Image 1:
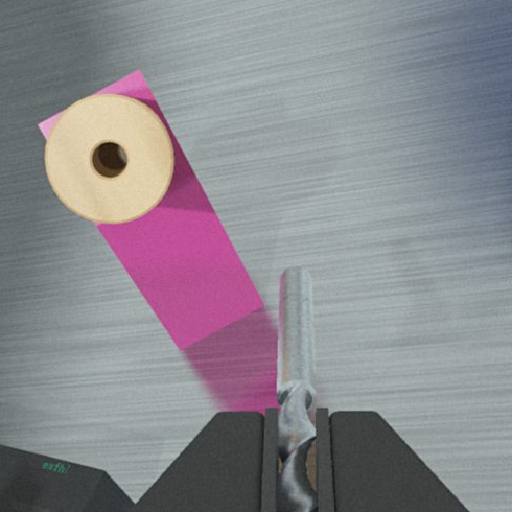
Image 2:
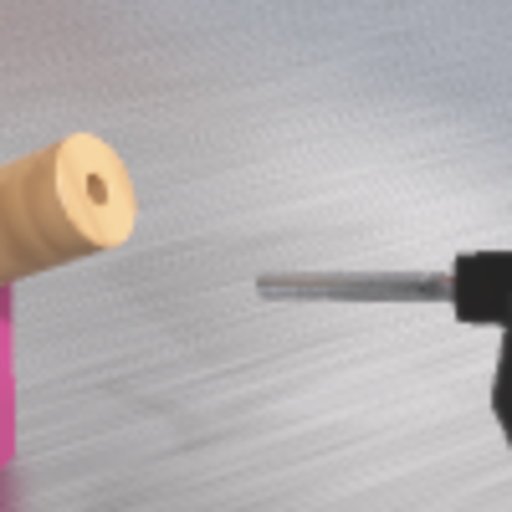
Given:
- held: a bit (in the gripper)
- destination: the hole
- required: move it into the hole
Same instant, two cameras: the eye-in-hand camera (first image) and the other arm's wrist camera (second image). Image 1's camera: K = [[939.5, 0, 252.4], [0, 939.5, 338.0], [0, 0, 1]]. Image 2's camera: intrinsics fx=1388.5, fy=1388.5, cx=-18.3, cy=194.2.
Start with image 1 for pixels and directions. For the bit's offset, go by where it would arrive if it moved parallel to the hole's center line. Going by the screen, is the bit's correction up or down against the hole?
The correction is up on the screen.

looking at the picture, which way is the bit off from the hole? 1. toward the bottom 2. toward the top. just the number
1

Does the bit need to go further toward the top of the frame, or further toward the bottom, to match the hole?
Further toward the top

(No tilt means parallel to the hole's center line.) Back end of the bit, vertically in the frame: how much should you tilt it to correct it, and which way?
15°, up

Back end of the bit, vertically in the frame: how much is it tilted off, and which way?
15°, down

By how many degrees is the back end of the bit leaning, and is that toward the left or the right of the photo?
8°, toward the left.

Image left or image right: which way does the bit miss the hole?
Image right
